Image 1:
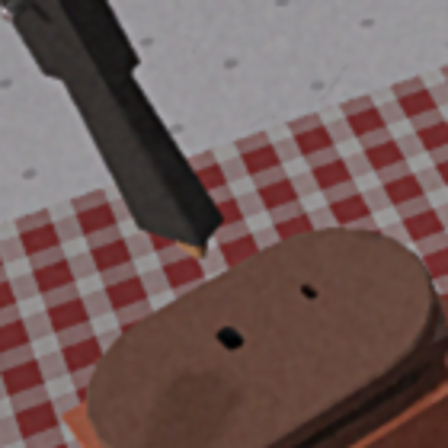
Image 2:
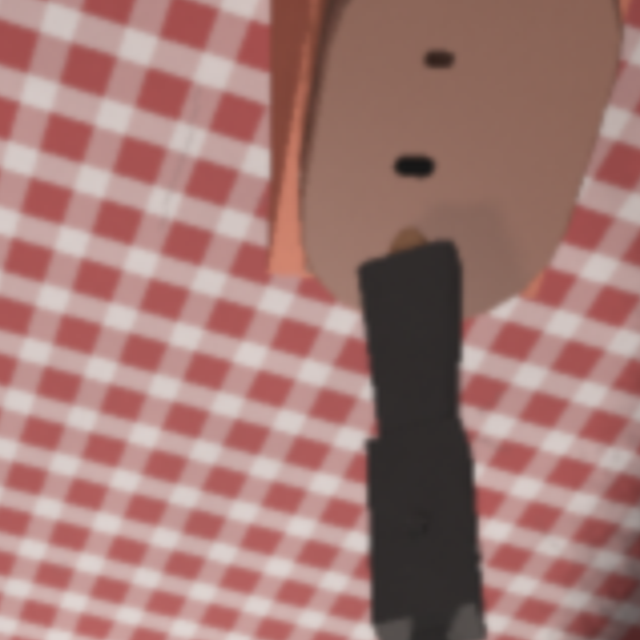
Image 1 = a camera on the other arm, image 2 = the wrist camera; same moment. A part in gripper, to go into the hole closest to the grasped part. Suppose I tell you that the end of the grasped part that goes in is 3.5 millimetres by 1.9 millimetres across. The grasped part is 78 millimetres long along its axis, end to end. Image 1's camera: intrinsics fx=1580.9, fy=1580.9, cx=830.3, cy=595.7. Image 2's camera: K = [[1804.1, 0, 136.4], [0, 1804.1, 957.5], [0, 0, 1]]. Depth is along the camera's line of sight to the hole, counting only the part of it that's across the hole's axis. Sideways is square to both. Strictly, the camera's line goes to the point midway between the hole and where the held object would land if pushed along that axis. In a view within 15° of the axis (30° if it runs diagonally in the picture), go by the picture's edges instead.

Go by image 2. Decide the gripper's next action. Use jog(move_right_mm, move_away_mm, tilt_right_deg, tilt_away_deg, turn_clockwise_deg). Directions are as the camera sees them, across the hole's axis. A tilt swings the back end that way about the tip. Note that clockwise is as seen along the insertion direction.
jog(0.9, 1.7, 0, -2, 26)
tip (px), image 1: (199, 254)
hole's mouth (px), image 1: (230, 338)
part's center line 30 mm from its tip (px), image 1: (73, 35)
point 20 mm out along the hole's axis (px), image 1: (164, 211)
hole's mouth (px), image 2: (414, 166)
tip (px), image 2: (407, 231)
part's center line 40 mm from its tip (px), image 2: (426, 578)
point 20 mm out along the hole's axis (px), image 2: (422, 309)
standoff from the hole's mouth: 12 mm
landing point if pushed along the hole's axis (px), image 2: (403, 151)
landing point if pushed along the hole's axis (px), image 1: (235, 325)
